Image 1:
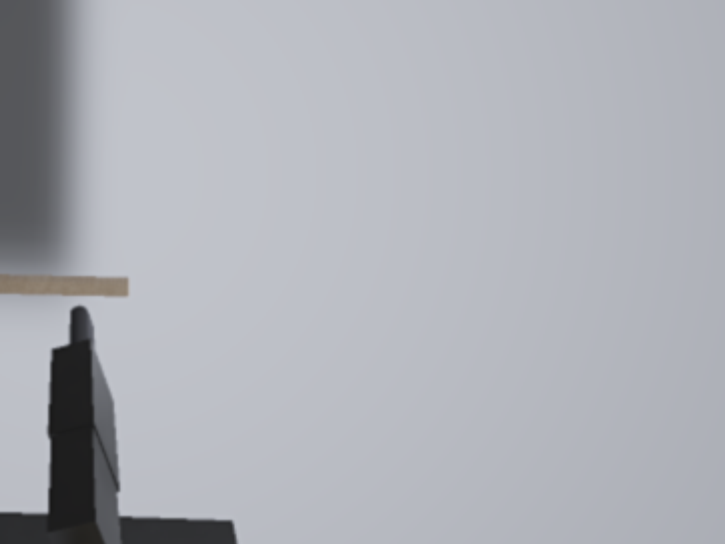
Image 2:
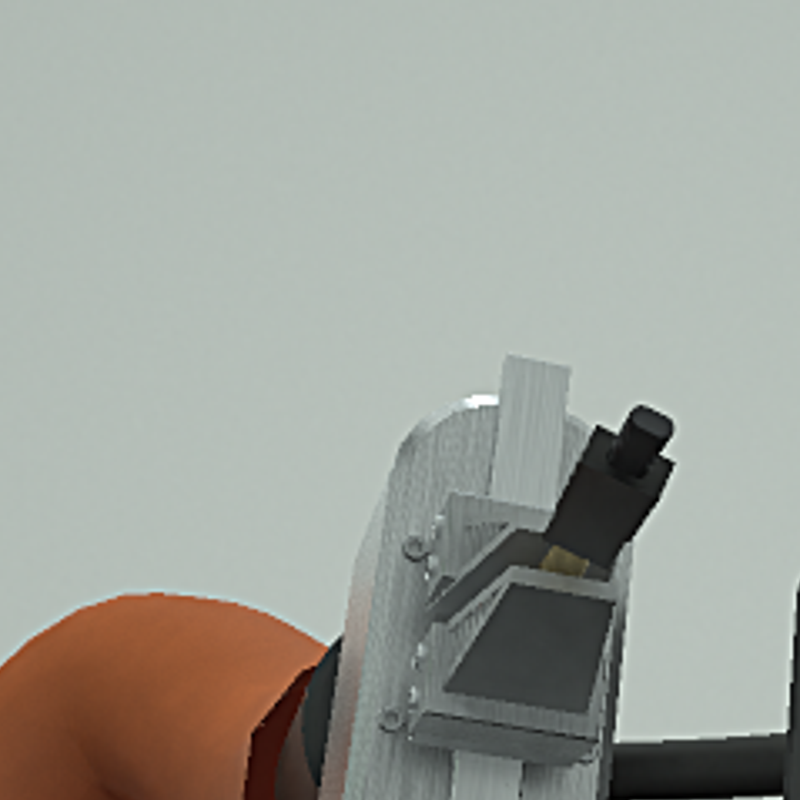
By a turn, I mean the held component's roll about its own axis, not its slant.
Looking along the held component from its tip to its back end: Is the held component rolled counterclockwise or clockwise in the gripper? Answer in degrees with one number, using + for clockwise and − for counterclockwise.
17
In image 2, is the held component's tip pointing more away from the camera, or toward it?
toward
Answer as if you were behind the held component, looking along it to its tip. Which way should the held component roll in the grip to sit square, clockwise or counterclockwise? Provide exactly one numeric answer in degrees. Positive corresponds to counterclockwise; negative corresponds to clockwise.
-17
